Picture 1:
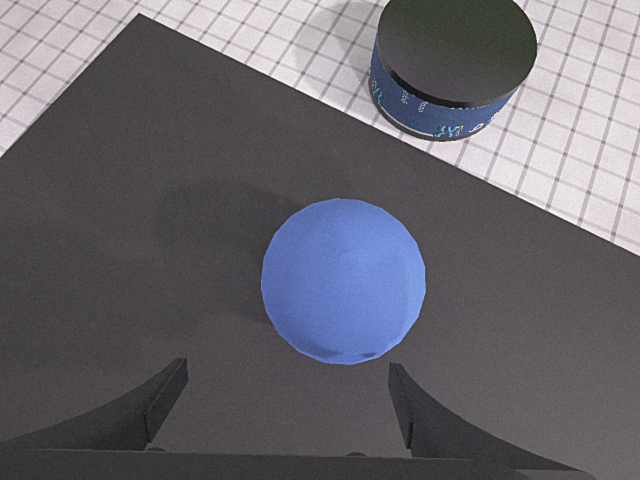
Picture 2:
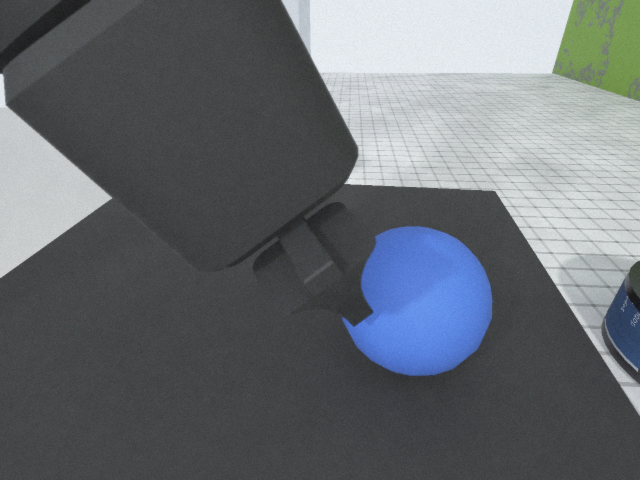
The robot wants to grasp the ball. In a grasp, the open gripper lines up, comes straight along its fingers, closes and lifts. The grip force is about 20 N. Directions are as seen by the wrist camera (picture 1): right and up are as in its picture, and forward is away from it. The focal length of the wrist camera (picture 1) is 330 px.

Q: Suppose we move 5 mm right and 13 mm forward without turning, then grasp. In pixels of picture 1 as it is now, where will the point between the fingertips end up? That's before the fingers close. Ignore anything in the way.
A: [305, 357]

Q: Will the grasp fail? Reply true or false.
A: true

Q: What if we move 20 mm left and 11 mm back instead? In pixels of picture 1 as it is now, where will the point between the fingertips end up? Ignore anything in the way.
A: [219, 385]

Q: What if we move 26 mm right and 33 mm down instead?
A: [363, 465]

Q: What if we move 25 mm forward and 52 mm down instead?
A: [293, 470]

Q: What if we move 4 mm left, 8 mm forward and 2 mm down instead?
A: [279, 367]

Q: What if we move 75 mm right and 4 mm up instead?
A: [502, 360]

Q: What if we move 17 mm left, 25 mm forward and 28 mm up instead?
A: [253, 282]

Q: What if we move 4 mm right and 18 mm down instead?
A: [300, 424]
